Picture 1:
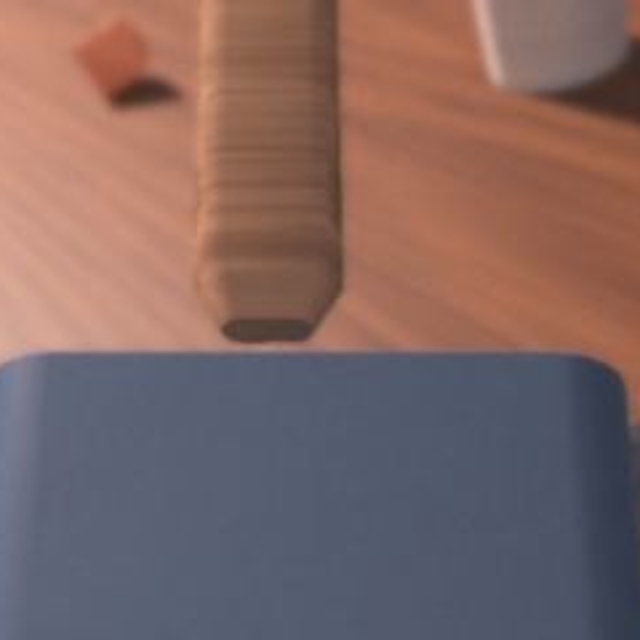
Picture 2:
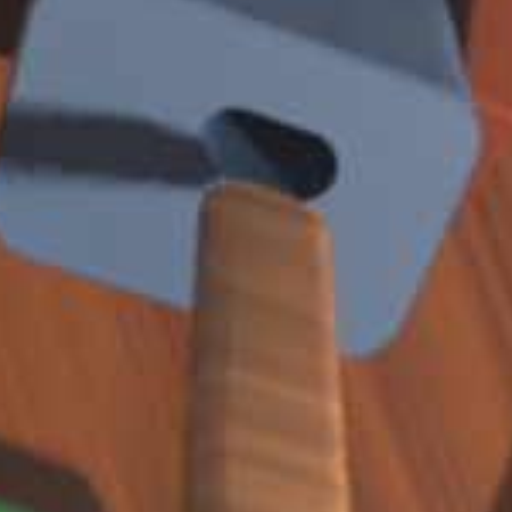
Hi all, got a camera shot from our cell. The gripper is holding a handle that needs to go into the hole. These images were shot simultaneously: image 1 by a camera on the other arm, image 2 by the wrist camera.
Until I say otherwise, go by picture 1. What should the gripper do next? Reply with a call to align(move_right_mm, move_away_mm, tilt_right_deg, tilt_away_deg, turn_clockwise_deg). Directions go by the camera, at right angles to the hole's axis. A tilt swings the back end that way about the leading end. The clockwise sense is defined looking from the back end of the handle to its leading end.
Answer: align(-0.3, -0.6, 0, 0, 0)
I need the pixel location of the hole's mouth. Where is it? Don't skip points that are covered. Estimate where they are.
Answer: (261, 435)
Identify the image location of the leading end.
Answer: (267, 331)
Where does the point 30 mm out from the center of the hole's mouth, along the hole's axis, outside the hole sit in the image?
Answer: (266, 107)
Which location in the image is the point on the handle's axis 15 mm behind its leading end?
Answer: (268, 170)
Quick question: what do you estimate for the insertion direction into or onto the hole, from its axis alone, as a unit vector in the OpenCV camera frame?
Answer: [0.00, 0.93, -0.36]
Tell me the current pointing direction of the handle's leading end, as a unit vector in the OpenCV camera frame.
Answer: [0.01, 0.93, -0.36]
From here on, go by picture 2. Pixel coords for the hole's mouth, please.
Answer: (268, 155)
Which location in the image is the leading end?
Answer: (263, 203)
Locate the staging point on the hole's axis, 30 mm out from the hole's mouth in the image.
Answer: (268, 312)
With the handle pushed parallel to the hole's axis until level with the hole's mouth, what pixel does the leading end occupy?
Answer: (263, 160)
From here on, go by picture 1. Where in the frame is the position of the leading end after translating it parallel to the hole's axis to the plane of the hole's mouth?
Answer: (266, 439)
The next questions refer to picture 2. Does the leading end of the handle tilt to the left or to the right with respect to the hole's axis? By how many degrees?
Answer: 0.3 deg left
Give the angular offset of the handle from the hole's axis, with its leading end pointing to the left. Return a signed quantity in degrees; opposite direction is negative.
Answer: 0.3
